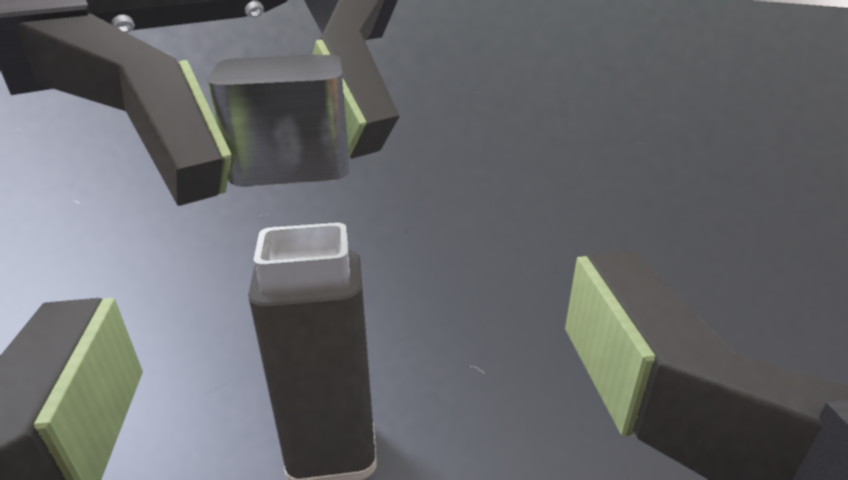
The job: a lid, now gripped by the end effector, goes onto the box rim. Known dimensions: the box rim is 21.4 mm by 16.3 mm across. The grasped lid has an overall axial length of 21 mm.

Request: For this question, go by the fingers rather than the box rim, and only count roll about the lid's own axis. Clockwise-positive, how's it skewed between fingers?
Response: +27°
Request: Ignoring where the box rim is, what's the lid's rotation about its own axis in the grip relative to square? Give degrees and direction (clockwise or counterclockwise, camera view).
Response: 27° clockwise
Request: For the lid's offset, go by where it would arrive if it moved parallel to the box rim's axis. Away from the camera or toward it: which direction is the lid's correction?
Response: Away from the camera.
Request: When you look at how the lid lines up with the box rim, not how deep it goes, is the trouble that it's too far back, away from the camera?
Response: No
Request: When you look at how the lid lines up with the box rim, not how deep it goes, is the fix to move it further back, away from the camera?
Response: Yes
